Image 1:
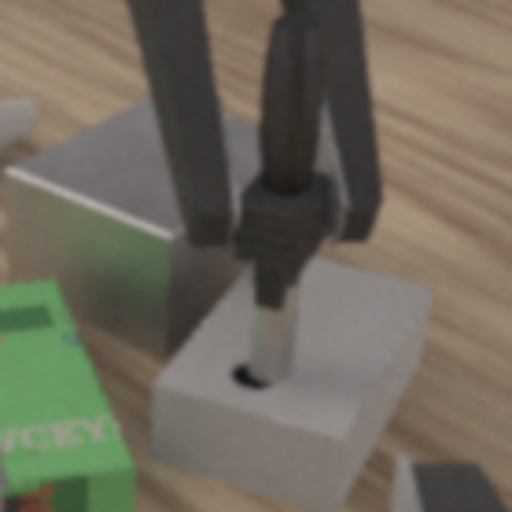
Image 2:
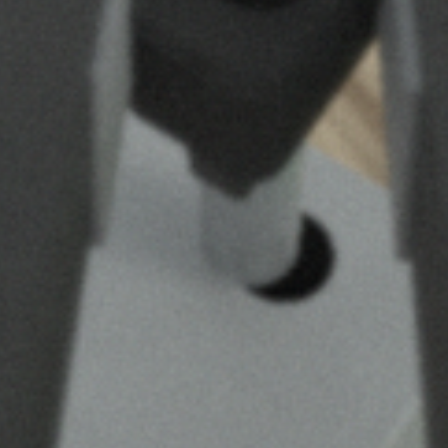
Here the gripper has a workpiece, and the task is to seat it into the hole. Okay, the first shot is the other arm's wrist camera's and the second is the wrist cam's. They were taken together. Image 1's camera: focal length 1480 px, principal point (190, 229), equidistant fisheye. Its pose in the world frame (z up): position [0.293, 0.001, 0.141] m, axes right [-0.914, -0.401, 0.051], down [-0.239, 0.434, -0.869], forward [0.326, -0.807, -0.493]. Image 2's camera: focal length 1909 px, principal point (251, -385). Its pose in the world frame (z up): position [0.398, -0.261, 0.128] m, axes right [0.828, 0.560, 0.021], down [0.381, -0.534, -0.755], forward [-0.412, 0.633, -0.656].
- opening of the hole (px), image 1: (254, 375)
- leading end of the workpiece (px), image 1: (270, 371)
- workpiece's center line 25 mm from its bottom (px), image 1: (281, 240)
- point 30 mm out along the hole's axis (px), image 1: (268, 221)
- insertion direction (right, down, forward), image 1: [-0.05, 0.87, 0.49]
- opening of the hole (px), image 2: (282, 254)
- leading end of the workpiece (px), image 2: (248, 241)
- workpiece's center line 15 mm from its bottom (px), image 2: (253, 132)
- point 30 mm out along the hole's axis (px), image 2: (297, 7)
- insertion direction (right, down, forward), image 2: [-0.02, 0.75, 0.66]
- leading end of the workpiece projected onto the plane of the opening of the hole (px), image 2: (248, 248)
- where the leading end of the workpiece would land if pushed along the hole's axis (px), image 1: (270, 376)
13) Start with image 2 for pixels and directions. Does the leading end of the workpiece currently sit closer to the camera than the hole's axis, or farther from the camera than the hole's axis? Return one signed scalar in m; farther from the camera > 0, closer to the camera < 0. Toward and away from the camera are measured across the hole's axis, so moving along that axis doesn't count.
0.0003
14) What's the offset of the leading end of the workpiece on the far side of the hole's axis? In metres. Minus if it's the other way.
0.0003
